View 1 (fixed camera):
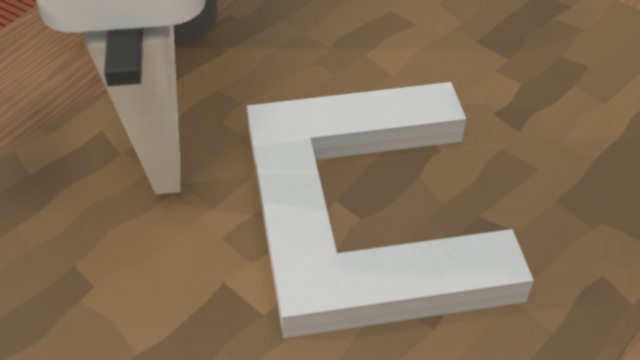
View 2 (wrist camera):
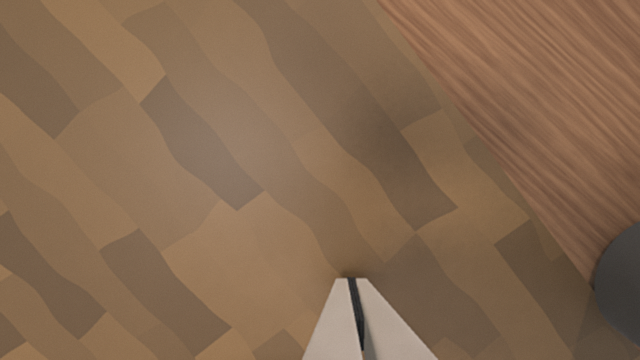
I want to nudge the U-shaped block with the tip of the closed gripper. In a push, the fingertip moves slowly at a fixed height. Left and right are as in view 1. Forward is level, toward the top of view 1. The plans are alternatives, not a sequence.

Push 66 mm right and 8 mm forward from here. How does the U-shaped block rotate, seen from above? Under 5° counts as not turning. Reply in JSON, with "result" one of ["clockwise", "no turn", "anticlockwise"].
{"result": "clockwise"}

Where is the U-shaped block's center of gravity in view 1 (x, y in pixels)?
(355, 199)

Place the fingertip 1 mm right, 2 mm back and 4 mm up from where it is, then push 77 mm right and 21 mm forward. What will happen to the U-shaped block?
It slides, and turns clockwise by about 30° (seen from above).

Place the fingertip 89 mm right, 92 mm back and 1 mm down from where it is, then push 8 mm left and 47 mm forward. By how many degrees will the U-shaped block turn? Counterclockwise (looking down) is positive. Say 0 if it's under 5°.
0
